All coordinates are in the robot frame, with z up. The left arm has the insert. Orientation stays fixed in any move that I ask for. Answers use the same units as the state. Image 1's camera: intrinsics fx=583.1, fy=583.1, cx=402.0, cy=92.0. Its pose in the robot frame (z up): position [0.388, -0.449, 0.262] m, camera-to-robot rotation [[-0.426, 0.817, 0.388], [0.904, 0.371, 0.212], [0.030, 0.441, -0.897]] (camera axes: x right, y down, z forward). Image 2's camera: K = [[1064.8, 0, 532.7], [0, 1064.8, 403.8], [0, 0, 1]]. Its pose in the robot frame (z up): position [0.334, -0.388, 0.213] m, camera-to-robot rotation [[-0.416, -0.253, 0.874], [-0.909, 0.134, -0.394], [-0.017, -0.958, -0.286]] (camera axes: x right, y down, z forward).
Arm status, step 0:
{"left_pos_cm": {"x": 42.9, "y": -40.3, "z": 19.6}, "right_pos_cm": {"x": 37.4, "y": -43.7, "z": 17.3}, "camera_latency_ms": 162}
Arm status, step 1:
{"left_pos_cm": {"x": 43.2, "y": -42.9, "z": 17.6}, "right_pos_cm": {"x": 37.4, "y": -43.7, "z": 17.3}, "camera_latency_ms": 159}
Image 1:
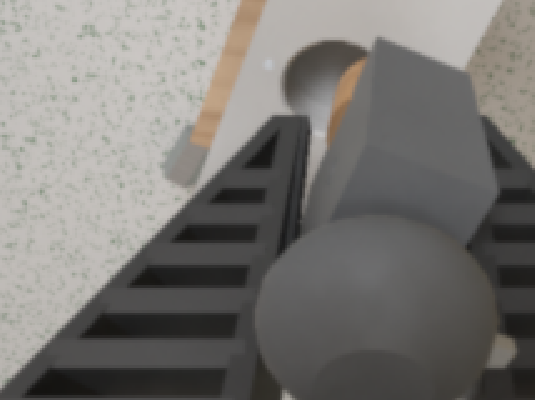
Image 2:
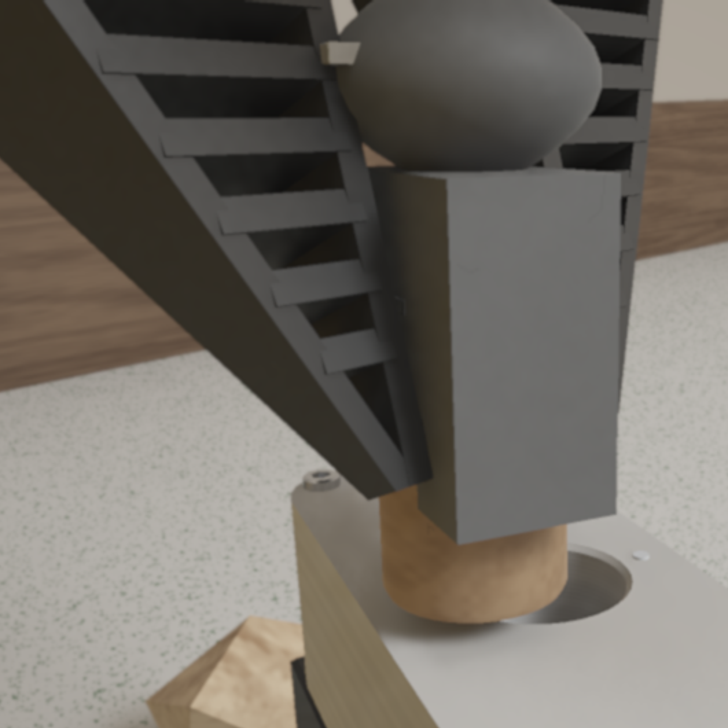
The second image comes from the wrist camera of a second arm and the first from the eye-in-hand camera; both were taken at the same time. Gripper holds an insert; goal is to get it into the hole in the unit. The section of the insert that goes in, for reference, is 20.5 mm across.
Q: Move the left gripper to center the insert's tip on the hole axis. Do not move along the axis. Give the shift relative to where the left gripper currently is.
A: {"x": 0.4, "y": -1.0, "z": 0.0}
